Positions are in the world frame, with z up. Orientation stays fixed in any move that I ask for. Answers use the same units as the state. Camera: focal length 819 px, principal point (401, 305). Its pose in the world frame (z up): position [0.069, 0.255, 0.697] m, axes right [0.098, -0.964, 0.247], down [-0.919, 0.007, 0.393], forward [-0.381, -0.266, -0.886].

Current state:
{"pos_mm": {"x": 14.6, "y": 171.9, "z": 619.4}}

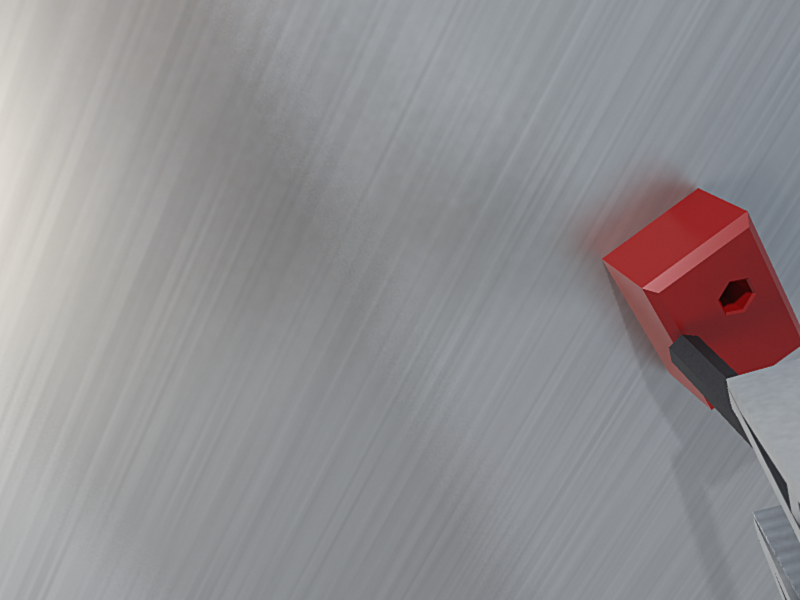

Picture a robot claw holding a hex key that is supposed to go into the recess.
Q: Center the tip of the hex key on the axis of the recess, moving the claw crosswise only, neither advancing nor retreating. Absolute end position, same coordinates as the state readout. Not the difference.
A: {"x": 23.6, "y": 161.9, "z": 619.4}

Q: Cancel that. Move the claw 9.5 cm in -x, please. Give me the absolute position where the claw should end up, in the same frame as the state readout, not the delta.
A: {"x": -80.4, "y": 171.9, "z": 619.4}
